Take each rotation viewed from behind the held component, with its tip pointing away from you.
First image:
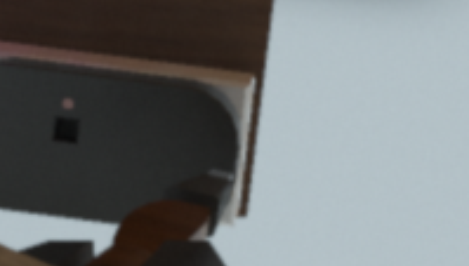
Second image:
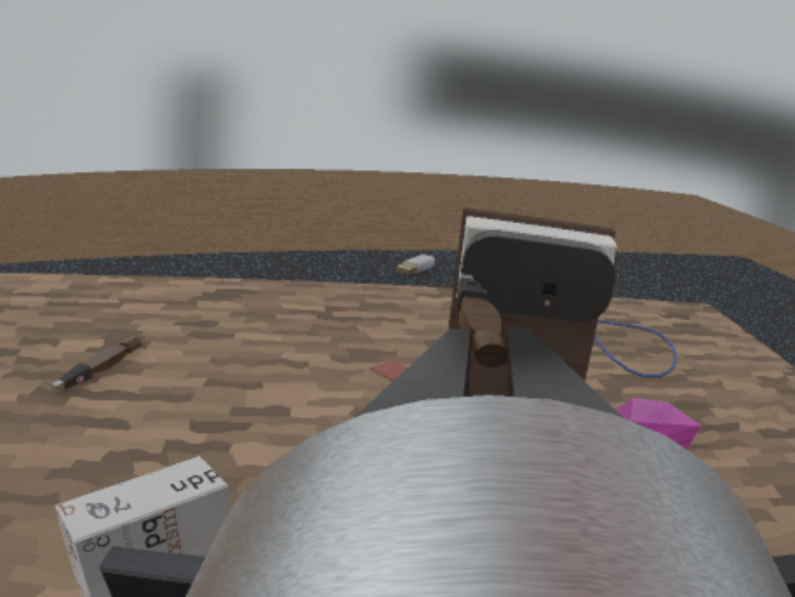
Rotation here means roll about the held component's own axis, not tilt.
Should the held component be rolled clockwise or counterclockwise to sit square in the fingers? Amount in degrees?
Counterclockwise, 11°
